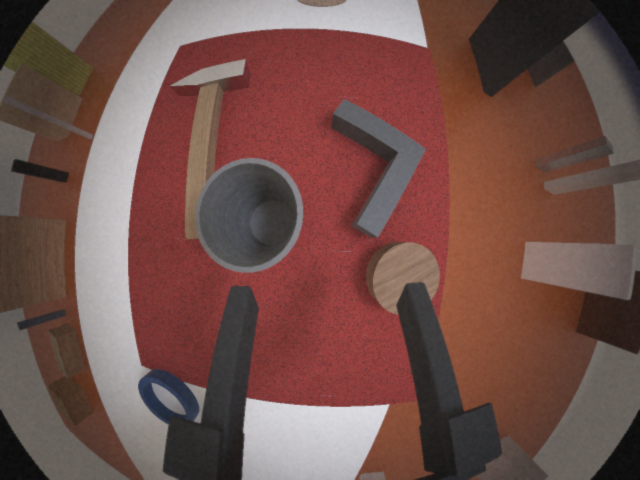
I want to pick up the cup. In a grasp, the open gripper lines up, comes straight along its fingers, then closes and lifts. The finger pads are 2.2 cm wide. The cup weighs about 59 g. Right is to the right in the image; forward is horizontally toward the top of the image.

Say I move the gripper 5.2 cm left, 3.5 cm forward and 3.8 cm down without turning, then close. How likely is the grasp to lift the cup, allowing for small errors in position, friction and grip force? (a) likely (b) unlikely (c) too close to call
a
